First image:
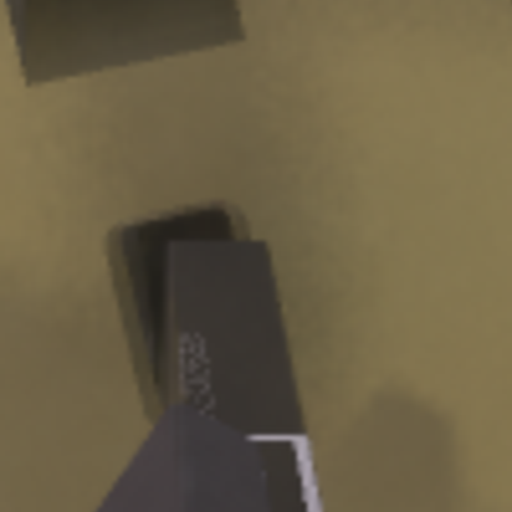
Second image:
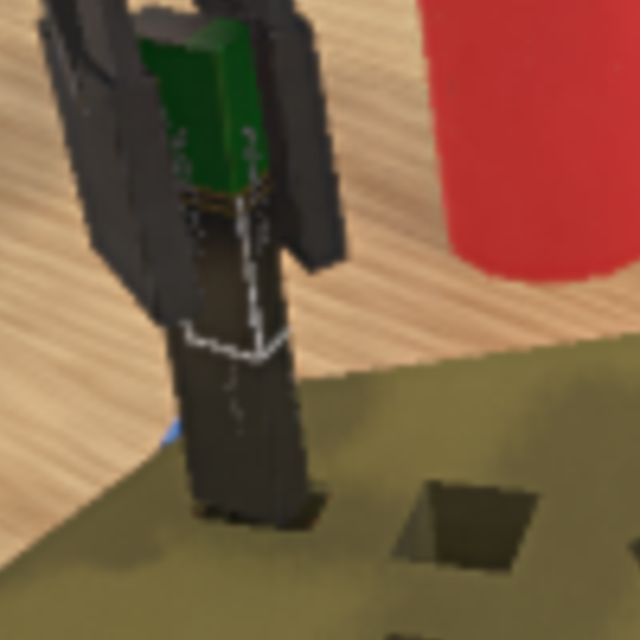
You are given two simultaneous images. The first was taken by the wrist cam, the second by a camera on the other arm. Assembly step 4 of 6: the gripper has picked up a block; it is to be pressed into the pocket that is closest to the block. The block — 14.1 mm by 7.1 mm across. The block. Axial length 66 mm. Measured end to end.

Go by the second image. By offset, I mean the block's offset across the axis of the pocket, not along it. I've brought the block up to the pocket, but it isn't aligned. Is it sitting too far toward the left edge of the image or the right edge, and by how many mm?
The left edge, 1 mm
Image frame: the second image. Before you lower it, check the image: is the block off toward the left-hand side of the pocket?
Yes
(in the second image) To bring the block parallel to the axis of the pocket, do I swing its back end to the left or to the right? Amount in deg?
left, 2.6°
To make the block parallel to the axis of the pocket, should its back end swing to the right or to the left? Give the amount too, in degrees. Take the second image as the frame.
left, 2.6°
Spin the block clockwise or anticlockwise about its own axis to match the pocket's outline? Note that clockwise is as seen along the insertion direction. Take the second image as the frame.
anticlockwise
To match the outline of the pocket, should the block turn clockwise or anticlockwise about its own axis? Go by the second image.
anticlockwise
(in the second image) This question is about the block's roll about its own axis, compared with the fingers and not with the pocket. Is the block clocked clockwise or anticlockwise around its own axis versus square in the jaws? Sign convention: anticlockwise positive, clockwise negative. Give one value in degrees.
31.8
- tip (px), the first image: (217, 334)
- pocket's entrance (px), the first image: (194, 317)
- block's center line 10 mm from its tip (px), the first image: (227, 407)
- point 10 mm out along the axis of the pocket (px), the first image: (205, 396)
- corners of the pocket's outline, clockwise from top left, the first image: (118, 235), (228, 212), (270, 399), (162, 420)
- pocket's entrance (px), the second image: (261, 500)
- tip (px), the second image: (251, 496)
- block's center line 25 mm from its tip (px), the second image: (227, 335)
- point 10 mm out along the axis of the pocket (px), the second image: (248, 438)
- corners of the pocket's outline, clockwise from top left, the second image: (219, 474), (326, 487), (304, 526), (196, 513)
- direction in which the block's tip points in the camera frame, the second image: [0.07, 0.82, 0.57]
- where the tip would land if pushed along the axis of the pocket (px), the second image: (253, 506)
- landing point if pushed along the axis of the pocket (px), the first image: (215, 321)
